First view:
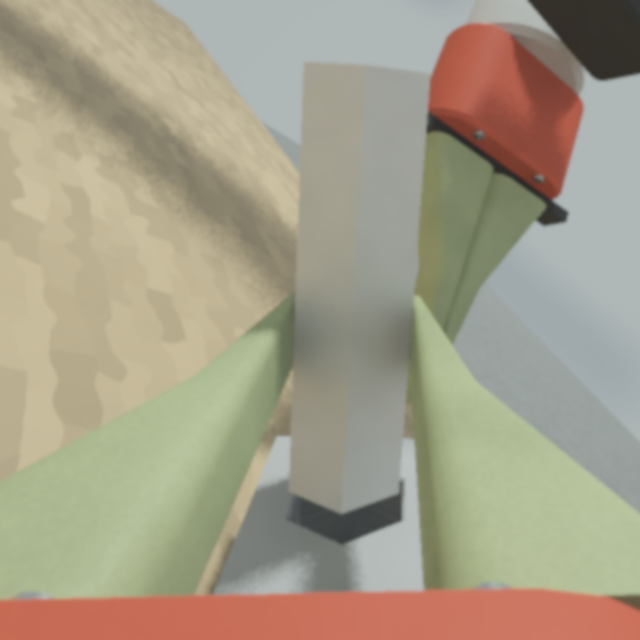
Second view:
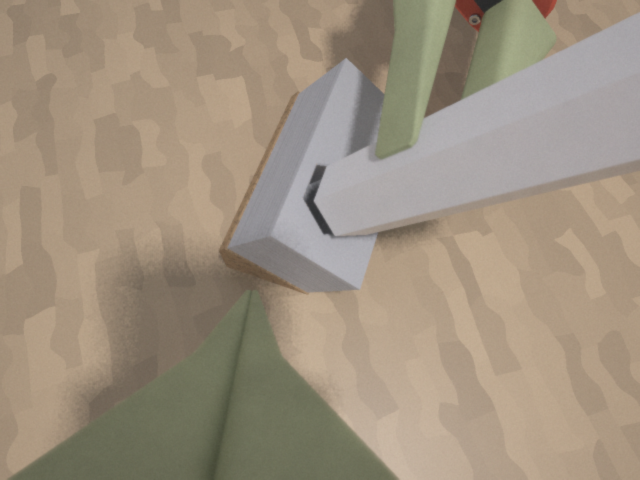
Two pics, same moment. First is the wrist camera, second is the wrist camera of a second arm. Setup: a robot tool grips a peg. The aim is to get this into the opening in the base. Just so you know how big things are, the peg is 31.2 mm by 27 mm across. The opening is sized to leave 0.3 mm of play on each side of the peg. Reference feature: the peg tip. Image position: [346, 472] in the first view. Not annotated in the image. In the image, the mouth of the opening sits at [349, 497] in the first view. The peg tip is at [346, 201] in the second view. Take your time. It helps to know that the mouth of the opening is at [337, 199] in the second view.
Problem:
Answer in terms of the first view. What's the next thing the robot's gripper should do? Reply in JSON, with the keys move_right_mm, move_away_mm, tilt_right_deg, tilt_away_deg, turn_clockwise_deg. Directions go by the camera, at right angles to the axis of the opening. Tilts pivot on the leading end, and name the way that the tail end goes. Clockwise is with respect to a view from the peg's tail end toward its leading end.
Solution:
{"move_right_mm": 0.8, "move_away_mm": -1.7, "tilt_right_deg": -1, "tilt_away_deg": 0, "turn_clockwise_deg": 1}
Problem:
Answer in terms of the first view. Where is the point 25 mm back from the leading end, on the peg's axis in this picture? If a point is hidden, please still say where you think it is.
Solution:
[351, 384]
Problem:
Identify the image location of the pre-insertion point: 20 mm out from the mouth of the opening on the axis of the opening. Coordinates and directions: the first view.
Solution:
[351, 427]
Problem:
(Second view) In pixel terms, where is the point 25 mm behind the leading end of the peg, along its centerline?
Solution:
[391, 185]
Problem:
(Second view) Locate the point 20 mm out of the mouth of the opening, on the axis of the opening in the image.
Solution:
[370, 188]
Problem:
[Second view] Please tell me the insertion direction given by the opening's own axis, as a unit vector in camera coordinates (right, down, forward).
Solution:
[-0.58, 0.13, 0.80]
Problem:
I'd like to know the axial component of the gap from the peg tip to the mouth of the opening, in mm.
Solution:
6.1
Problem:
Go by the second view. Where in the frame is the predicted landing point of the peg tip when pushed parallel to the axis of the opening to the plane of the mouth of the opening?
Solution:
[337, 204]
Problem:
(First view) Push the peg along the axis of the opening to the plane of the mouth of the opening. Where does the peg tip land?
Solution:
[346, 493]
